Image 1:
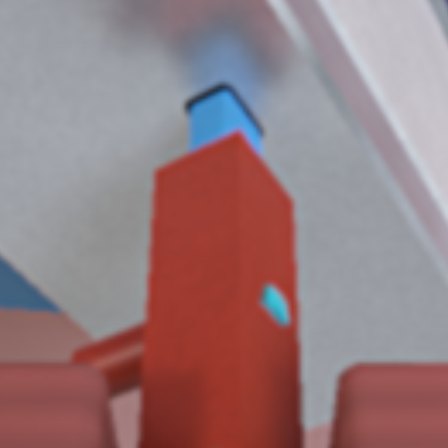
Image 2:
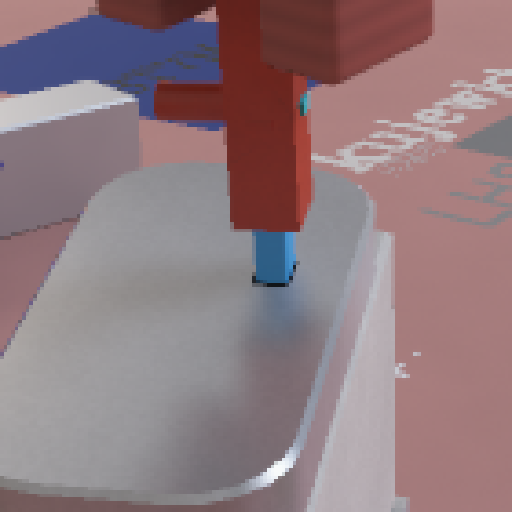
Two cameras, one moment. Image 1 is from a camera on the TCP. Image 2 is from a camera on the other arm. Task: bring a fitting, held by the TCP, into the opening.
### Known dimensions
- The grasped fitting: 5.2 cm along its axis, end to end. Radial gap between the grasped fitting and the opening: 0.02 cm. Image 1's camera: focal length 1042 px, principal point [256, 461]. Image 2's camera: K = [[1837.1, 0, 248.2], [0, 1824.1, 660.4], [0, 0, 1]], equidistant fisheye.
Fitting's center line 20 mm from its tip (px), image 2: [266, 107]
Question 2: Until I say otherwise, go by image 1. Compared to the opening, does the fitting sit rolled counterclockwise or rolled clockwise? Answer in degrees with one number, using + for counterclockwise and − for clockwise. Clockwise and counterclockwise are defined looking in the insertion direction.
0.0
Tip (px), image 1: [226, 121]
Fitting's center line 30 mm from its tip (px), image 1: [223, 440]
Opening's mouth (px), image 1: [224, 120]
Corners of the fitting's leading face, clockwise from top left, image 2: [264, 257], [296, 259], [287, 284], [255, 282]
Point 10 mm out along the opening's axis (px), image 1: [224, 211]
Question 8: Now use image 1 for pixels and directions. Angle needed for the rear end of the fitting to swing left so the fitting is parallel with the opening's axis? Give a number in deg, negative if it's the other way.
-0.3
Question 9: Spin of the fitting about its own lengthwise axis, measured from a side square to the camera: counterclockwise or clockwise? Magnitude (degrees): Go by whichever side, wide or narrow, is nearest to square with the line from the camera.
Counterclockwise, 32.1°
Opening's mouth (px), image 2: [274, 272]
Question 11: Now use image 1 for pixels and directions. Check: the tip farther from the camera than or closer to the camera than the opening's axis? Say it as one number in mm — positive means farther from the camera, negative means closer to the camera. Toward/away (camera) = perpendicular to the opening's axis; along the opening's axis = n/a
0
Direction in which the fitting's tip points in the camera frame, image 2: [0.06, 0.74, 0.67]
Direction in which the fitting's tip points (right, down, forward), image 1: [-0.01, -0.84, 0.54]
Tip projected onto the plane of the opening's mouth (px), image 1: [226, 119]
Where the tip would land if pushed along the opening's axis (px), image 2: [276, 272]
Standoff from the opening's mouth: 0 mm
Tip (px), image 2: [276, 270]
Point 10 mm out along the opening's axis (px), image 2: [270, 192]
